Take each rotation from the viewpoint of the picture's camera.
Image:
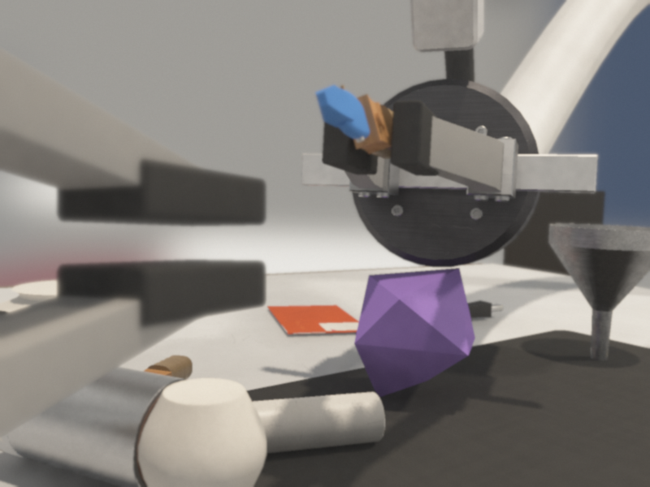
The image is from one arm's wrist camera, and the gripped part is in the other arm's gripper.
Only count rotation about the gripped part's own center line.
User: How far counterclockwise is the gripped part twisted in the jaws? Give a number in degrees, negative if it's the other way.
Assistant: 19

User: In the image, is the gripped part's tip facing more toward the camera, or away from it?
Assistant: toward
